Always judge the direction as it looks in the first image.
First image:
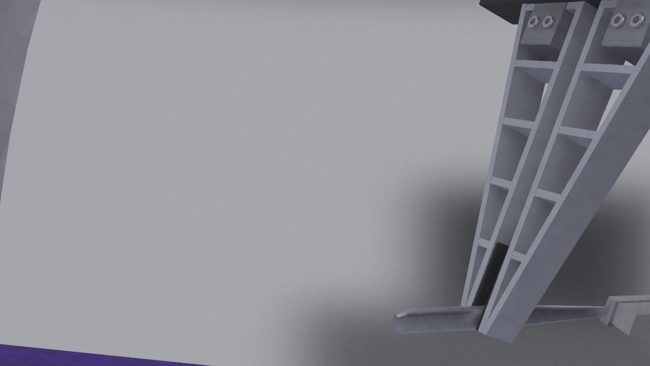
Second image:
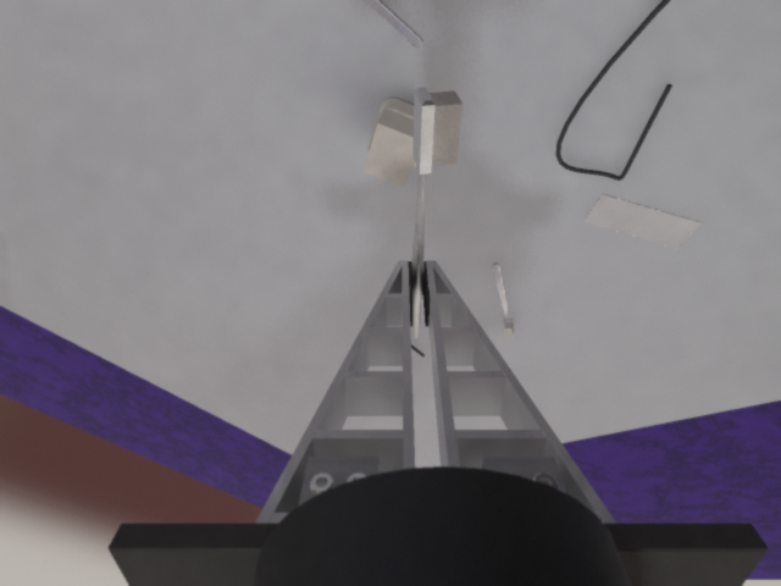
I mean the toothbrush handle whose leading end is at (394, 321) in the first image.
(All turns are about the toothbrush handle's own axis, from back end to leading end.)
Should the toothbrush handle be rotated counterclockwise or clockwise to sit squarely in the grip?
Counterclockwise
